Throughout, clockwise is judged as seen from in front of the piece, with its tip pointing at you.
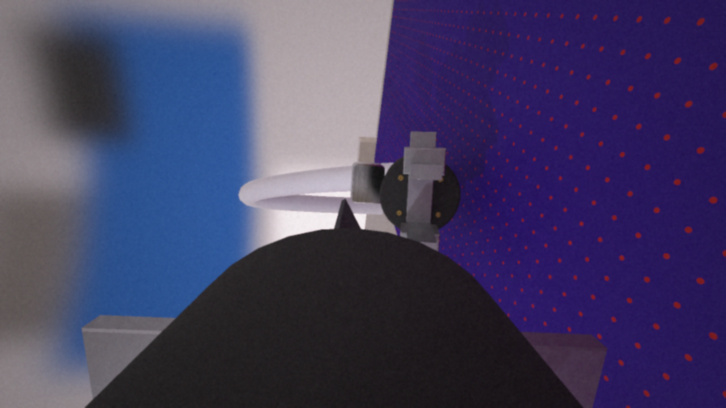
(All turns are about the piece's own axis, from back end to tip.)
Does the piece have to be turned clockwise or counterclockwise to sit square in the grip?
Counterclockwise

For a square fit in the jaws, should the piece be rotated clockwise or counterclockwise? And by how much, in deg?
29° counterclockwise
